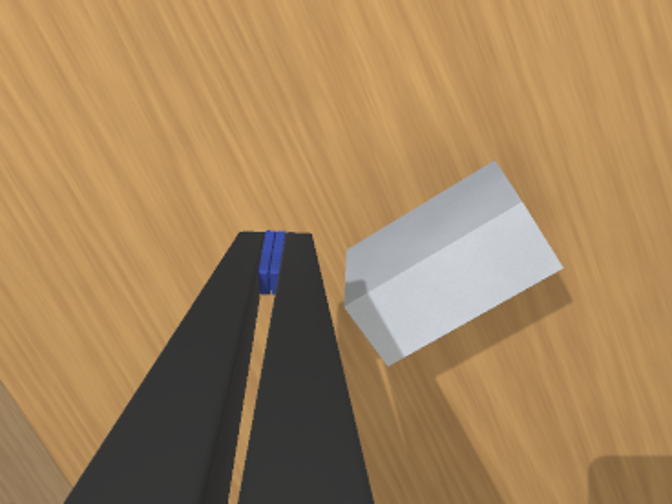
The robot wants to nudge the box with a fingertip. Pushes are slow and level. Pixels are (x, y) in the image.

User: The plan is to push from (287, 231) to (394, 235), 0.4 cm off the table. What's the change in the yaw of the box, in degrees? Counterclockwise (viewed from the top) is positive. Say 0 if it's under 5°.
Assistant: 16
